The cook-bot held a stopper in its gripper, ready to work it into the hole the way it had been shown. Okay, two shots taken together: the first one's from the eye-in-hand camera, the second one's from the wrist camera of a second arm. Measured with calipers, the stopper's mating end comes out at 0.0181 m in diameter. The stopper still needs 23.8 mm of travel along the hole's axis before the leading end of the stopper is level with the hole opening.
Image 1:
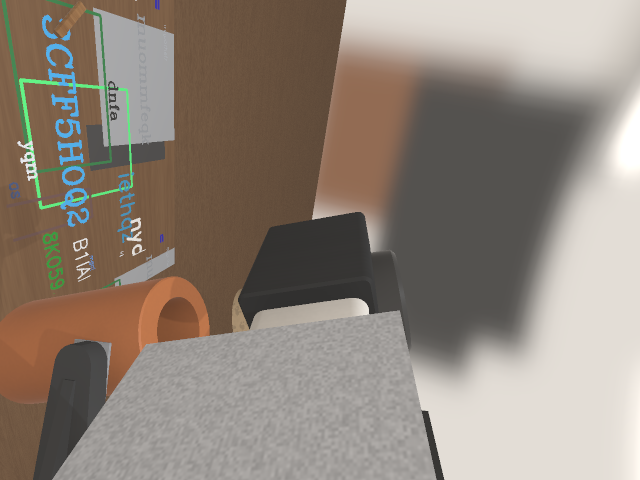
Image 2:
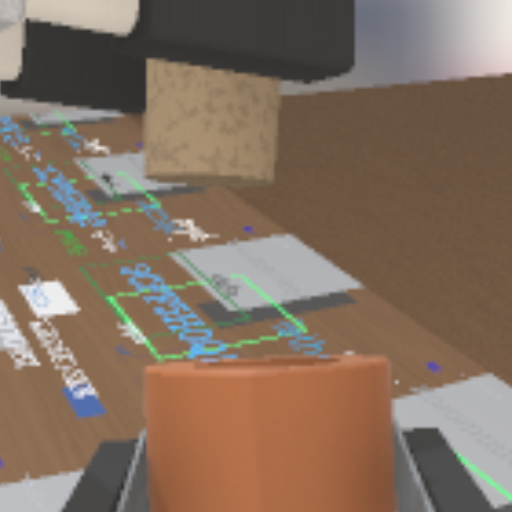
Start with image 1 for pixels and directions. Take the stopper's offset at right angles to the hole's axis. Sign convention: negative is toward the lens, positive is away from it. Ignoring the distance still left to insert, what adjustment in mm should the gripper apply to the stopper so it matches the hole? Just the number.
7
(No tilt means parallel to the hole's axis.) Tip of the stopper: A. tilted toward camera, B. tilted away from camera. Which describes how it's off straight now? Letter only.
A
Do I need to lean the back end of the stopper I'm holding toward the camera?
Yes.
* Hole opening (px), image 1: [180, 329]
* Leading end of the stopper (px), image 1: [245, 321]
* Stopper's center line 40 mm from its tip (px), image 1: [401, 300]
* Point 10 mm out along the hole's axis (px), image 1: [211, 325]
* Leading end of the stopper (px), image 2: [208, 180]
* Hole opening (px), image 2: [266, 363]
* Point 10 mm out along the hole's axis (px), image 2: [263, 285]
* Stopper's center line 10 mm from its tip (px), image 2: [212, 104]
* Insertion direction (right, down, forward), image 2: [0.04, 0.98, -0.21]
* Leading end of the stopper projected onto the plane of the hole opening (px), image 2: [215, 364]
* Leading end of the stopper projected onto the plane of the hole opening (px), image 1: [164, 332]
